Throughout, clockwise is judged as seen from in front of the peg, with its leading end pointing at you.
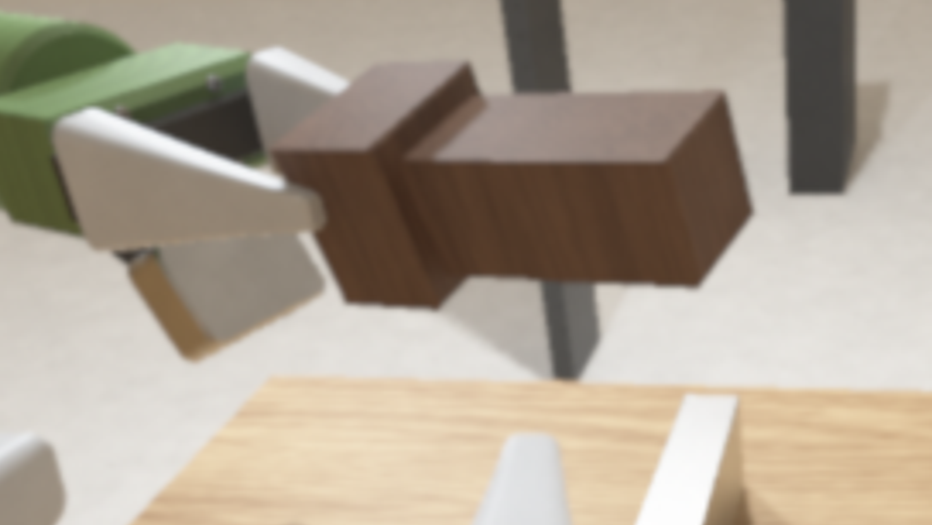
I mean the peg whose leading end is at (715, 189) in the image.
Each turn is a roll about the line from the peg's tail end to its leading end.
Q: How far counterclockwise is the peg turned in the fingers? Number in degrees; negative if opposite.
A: +11.8
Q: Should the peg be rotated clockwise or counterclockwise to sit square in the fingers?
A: Clockwise
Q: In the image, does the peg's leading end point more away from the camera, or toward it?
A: Toward
